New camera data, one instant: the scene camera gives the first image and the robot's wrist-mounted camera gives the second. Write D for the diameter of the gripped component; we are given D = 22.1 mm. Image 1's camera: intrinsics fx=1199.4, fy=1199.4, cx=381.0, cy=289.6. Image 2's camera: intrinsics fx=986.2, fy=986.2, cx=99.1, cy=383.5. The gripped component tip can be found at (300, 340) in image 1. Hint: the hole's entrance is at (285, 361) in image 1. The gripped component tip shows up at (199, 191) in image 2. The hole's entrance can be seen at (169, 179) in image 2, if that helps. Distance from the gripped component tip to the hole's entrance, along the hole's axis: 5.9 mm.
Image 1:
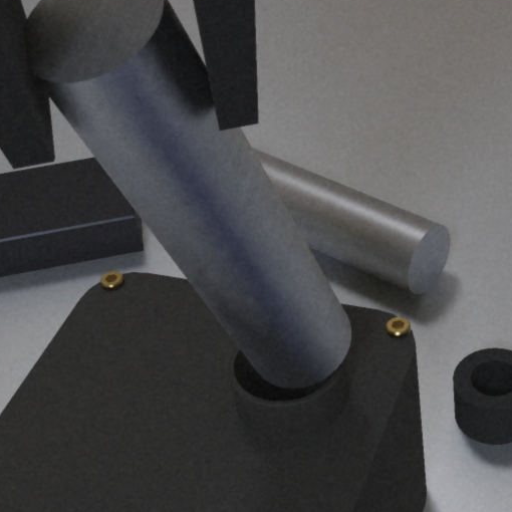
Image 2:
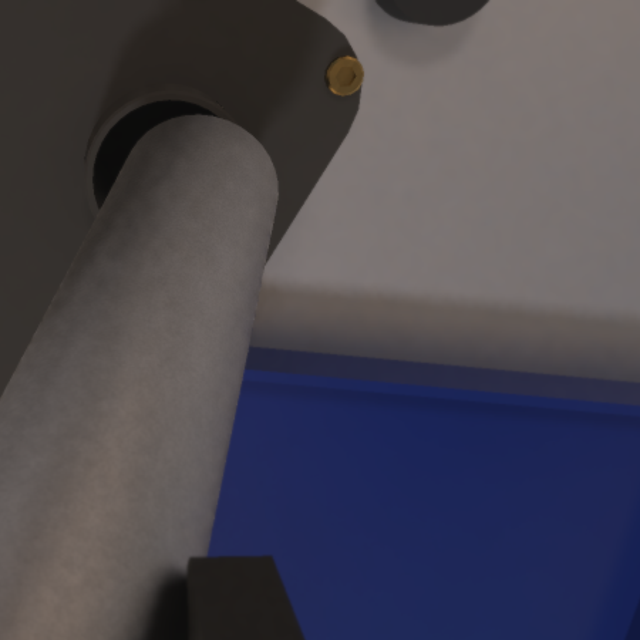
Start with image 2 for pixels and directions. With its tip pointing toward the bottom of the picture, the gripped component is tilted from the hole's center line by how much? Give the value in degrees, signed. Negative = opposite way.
-13
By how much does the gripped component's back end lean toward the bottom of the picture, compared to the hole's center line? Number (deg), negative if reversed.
+13
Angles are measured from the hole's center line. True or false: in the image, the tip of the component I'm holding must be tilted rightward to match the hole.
False
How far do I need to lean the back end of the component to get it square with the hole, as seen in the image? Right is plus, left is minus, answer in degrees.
14°
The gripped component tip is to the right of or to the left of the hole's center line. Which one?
Right
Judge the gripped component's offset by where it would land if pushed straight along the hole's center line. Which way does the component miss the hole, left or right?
right
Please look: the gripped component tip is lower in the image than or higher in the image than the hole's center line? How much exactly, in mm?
Lower, 1 mm
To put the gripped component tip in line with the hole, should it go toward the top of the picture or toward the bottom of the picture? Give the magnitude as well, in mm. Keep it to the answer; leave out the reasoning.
Up, 1 mm
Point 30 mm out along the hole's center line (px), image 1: (266, 255)
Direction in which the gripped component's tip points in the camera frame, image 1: [0.25, 0.50, 0.83]
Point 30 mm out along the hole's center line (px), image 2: (187, 227)
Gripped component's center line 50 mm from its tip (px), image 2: (125, 397)
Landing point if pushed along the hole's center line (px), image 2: (194, 183)
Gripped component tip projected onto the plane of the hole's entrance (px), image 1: (303, 360)
